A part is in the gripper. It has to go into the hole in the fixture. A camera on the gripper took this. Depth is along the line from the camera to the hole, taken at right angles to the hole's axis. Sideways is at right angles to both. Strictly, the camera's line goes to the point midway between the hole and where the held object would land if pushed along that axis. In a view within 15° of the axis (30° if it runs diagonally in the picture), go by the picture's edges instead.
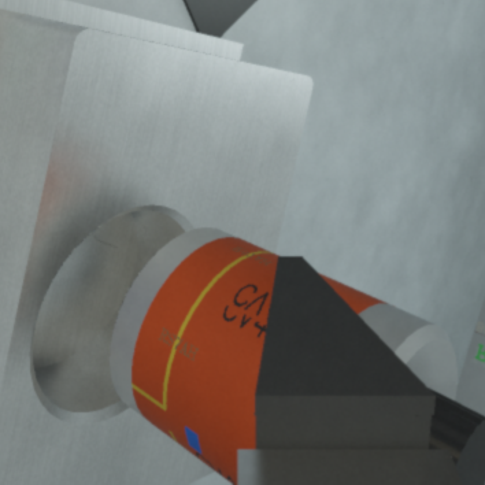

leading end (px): [178, 315]
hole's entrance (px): [127, 313]
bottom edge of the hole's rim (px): [69, 413]
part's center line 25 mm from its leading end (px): [255, 359]
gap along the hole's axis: 15.6 mm
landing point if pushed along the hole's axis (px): [137, 291]

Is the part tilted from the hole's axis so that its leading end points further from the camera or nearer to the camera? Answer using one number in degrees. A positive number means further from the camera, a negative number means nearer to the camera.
0

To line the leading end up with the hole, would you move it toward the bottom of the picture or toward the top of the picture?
down

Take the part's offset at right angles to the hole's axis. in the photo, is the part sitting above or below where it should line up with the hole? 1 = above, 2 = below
1
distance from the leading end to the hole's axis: 6.0 mm
